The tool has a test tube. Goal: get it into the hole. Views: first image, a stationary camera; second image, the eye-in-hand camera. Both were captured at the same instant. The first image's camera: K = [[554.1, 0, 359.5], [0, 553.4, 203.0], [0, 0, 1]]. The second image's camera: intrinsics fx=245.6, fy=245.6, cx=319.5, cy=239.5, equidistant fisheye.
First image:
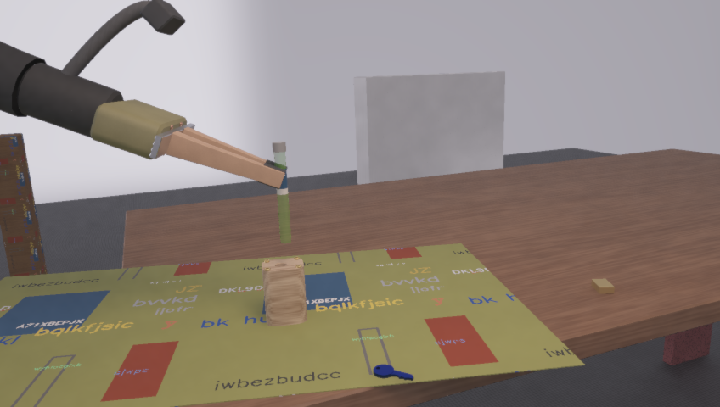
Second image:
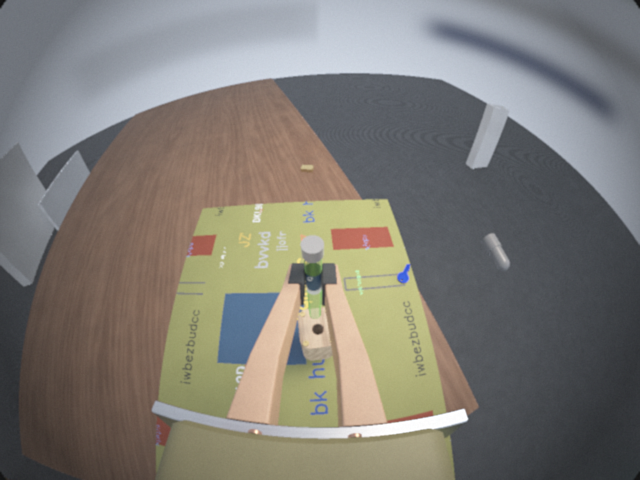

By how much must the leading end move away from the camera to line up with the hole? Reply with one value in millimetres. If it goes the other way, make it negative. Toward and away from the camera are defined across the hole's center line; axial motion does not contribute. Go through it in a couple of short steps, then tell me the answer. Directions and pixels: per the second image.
The second image: leading end at [315, 314], hole at [317, 329]
The first image: leading end at [286, 242], hole at [280, 264]
Let g be the gap along the axis, d the offset away from the second image's camera, and s the offset to the right in the second image
s ≈ -2.3 mm
In the second image it looks 14.5 mm out along the axis: 0.32 g + 0.95 d + 0.01 s = 14.5
In the first image it looks 23.2 mm out along the axis: 0.95 g - 0.02 d - 0.33 s = 23.2
Solving: g = 23.8 mm, d = 7.3 mm
Final answer: -7.3
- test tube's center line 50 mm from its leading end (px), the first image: [282, 195]
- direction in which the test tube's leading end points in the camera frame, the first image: [0.04, 0.97, 0.23]
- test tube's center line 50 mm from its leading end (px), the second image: [314, 289]
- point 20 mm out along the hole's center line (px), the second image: [317, 322]
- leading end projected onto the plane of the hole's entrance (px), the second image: [315, 322]
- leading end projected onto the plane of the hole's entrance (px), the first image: [287, 263]
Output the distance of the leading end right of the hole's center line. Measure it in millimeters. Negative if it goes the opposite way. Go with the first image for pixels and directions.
7.3
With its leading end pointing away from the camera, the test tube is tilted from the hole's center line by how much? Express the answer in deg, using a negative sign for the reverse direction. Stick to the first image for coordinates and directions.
0
